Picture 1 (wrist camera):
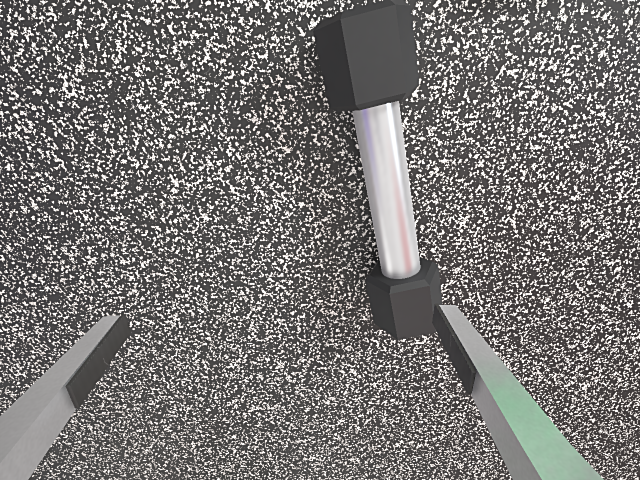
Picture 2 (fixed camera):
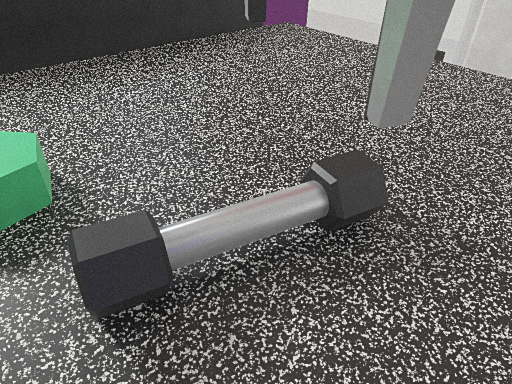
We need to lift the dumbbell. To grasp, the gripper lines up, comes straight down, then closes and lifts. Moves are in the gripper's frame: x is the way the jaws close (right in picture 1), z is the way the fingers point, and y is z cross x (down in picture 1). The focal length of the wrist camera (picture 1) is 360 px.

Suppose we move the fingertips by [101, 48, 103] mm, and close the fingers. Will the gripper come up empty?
Yes.

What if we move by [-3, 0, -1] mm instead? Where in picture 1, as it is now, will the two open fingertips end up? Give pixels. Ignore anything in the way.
[116, 325] and [423, 315]

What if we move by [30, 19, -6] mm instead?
[237, 382] and [532, 372]

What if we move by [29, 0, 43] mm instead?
[251, 252] and [471, 246]

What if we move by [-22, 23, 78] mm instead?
[165, 265] and [338, 259]

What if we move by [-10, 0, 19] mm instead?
[123, 288] and [385, 280]

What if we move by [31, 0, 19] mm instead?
[244, 284] and [503, 276]

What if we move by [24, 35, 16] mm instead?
[235, 370] and [471, 361]

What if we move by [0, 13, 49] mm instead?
[187, 277] and [394, 270]
